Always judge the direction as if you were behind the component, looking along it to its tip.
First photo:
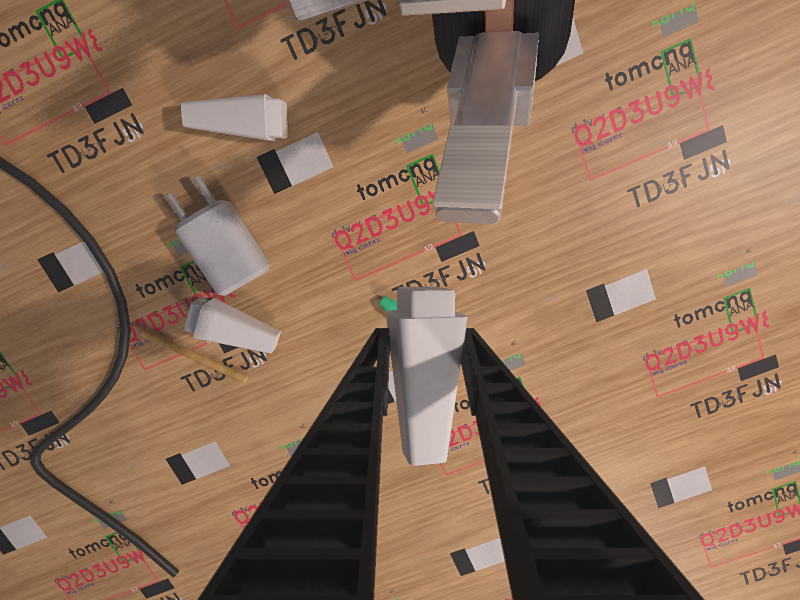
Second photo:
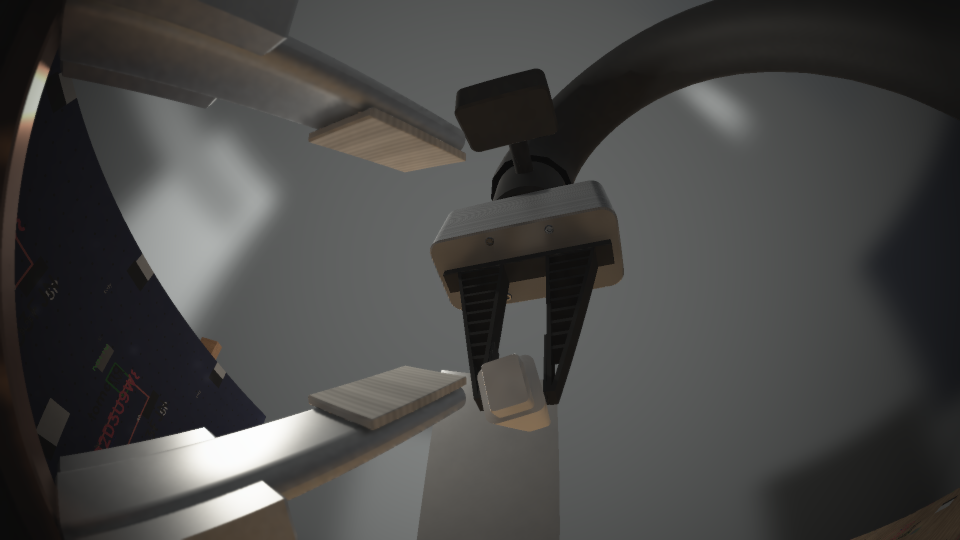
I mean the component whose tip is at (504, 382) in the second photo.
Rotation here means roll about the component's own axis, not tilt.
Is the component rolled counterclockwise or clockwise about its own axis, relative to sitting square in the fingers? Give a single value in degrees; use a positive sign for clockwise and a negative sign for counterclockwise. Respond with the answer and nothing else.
12
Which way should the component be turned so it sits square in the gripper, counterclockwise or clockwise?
counterclockwise
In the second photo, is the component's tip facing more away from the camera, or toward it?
toward
